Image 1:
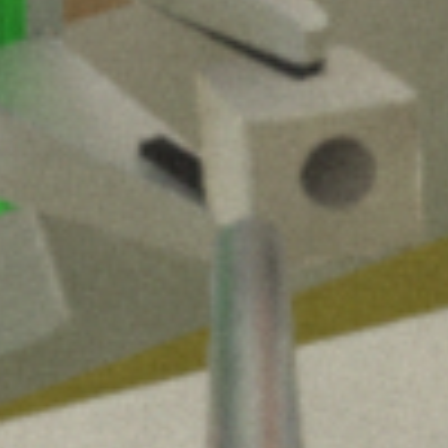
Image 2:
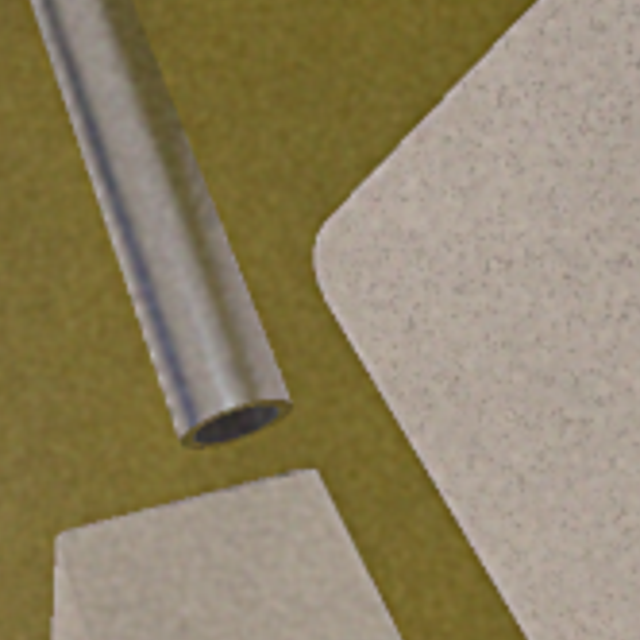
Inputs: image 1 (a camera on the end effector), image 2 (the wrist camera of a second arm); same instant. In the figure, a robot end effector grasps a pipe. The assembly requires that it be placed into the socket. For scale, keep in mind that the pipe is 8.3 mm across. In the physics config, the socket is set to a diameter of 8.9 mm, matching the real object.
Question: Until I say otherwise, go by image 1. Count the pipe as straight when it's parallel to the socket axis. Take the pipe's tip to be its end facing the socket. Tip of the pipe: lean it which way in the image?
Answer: Left

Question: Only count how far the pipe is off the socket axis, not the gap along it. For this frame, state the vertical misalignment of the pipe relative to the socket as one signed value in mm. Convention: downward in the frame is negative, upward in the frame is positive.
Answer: -8.0 mm

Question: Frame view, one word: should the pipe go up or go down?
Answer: up

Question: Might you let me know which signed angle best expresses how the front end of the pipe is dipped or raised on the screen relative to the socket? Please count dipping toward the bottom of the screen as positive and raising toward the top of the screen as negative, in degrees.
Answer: -2.1°

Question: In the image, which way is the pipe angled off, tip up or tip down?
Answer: Tip up

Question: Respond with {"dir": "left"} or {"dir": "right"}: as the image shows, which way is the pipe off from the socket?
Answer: {"dir": "left"}
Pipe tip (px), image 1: [249, 251]
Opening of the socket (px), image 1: [338, 173]
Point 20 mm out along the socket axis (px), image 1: [397, 232]
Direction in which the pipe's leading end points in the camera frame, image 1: [0.15, -0.34, 0.93]
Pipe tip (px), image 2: [236, 424]
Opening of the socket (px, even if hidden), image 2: [153, 575]
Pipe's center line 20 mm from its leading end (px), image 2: [149, 186]
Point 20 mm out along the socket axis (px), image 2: [73, 362]
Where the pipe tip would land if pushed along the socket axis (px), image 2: [256, 467]
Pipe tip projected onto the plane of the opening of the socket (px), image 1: [241, 240]

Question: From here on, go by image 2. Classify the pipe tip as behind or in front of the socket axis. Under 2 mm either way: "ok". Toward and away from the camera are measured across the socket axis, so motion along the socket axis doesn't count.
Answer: In front
